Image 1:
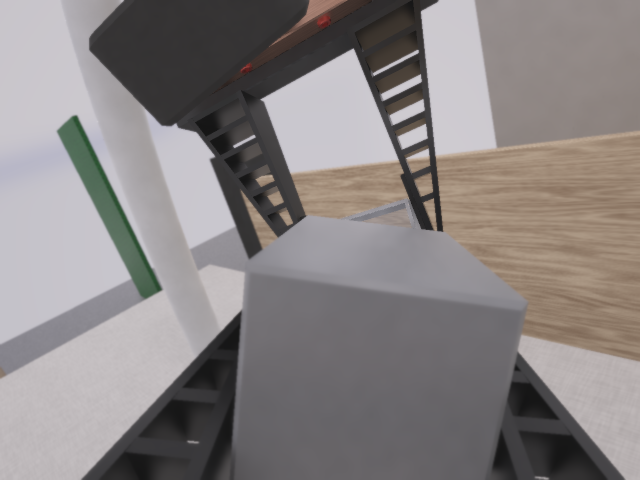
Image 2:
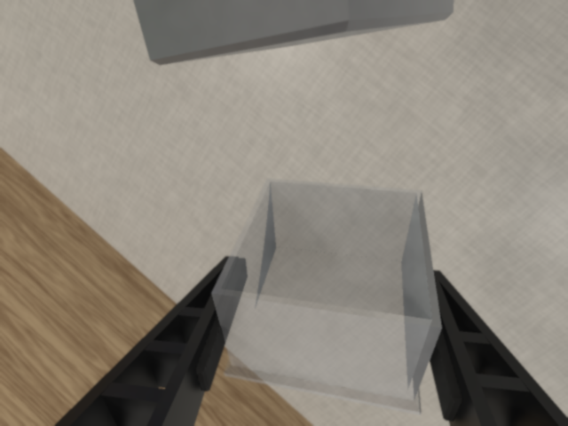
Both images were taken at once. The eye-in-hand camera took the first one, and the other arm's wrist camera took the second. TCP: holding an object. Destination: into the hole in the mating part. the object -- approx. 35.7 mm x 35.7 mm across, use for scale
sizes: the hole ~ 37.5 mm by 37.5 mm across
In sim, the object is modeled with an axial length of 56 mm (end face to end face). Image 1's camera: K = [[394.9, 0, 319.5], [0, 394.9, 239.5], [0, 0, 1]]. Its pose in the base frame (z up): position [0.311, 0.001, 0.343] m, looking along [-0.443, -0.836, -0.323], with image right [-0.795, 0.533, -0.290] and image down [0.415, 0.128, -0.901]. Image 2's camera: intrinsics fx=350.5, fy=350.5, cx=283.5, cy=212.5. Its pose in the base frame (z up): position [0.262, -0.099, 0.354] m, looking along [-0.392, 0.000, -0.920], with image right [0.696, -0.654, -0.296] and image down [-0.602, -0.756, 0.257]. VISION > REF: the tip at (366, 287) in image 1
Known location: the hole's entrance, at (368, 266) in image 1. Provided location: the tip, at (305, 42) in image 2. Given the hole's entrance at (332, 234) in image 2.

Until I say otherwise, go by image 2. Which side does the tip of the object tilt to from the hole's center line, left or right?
right

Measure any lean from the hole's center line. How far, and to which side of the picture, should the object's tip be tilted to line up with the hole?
6° to the left

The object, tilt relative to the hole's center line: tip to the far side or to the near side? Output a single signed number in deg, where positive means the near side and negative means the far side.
13

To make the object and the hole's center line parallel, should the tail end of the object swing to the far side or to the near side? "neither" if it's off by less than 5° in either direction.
near side

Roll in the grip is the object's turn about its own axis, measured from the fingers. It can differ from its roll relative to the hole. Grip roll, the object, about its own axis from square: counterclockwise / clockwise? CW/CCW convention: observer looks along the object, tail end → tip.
clockwise

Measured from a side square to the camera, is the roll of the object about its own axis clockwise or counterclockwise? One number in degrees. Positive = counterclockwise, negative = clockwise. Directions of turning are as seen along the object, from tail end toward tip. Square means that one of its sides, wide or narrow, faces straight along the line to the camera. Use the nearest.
-35

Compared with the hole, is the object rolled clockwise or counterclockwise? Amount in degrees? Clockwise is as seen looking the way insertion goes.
24° clockwise

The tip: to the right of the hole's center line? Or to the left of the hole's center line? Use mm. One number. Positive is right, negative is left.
-5

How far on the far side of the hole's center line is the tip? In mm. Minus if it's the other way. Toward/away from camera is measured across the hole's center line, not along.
5

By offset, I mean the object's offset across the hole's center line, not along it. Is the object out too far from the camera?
Yes
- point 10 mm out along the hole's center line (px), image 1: (363, 269)
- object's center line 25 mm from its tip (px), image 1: (365, 322)
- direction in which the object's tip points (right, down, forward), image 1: [0.12, -0.18, 0.98]
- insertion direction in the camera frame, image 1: [0.31, -0.02, 0.95]
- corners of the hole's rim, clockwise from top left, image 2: (270, 181), (416, 192), (432, 319), (220, 288)
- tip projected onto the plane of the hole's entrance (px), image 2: (307, 220)
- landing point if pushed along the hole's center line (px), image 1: (387, 273)
